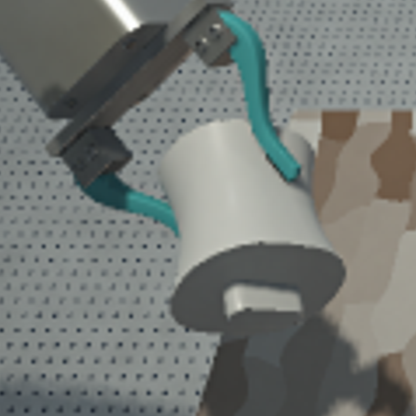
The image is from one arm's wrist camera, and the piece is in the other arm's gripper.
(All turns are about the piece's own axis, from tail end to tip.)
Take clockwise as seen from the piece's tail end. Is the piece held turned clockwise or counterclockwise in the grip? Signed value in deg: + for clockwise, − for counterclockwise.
10.9

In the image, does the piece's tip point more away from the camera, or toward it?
Toward

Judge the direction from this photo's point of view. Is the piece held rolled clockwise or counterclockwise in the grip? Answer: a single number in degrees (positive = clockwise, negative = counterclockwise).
-10.9

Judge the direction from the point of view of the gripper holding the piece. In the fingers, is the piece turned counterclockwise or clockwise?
Clockwise
